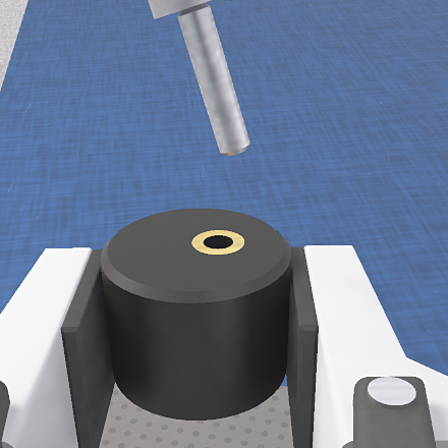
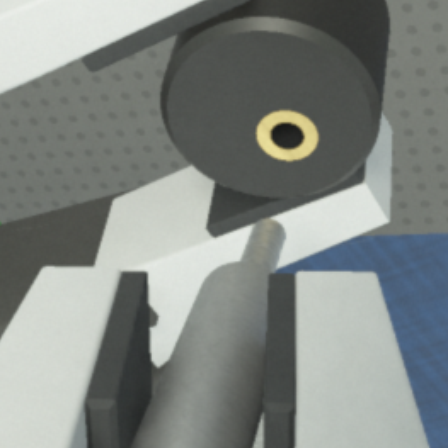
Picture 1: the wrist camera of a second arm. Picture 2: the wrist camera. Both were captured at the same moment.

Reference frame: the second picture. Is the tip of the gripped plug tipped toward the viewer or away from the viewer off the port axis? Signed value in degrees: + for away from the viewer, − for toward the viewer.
18
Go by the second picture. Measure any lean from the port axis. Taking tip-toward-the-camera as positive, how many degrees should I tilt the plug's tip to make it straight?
18 degrees
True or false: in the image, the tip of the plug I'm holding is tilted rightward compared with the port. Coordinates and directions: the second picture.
True
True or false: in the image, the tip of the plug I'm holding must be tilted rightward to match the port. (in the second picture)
False
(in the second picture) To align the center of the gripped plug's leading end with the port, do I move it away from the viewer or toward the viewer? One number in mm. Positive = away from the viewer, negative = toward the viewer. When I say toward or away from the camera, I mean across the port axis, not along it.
-3.2
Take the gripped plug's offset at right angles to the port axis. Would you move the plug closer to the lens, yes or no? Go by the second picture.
Yes
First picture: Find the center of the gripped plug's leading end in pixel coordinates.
(236, 151)
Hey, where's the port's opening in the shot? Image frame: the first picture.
(218, 242)
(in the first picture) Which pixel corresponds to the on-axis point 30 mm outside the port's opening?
(214, 15)
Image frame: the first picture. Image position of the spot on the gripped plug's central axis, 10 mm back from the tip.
(212, 73)
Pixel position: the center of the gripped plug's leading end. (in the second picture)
(269, 232)
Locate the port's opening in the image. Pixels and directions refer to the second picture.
(287, 135)
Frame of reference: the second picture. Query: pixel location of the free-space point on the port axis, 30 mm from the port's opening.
(253, 314)
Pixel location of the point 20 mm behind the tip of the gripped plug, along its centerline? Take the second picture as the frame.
(241, 312)
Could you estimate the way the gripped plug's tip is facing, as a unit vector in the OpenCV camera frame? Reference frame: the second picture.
[0.16, -0.45, 0.88]
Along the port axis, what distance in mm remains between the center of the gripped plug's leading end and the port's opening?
13.9 mm
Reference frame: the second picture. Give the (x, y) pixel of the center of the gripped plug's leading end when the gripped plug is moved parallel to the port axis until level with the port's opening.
(283, 156)
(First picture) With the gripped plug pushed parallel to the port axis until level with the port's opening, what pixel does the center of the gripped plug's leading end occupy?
(236, 248)
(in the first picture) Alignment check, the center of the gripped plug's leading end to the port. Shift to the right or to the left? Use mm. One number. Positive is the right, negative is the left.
-2.5
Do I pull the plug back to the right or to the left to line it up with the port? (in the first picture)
left
